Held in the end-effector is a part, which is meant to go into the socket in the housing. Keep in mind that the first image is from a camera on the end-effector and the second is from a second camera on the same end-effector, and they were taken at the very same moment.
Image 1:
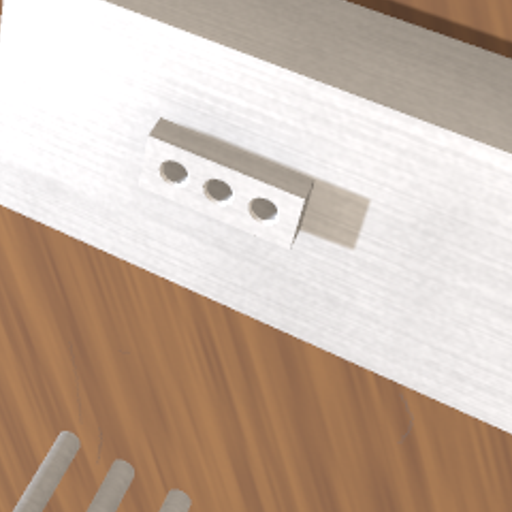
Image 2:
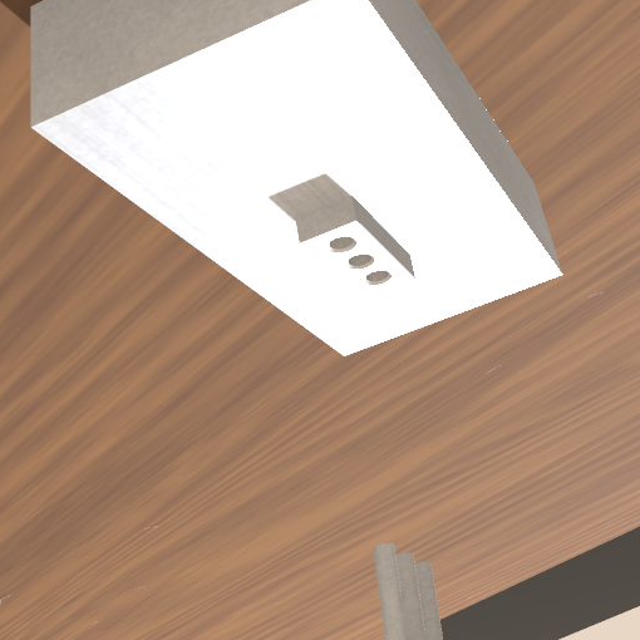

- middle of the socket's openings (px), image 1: (218, 192)
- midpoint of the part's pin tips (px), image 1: (123, 469)
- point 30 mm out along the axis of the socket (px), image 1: (103, 391)
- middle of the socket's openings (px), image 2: (360, 261)
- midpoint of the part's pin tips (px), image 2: (403, 555)
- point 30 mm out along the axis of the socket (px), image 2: (407, 505)
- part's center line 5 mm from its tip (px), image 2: (411, 608)
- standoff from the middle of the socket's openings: 36.1 mm
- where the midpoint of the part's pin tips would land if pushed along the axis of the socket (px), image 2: (345, 245)
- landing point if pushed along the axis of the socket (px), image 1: (259, 211)

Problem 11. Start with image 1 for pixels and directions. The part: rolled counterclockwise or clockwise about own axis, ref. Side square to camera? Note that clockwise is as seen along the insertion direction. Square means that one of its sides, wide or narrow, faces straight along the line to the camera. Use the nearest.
counterclockwise

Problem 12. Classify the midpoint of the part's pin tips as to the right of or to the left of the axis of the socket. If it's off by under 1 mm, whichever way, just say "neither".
right

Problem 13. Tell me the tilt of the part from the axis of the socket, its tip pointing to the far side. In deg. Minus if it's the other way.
3

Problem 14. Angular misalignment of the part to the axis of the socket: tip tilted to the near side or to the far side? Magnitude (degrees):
far side, 3 degrees

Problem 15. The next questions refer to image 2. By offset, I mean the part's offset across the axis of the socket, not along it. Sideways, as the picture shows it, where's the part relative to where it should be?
Too far left
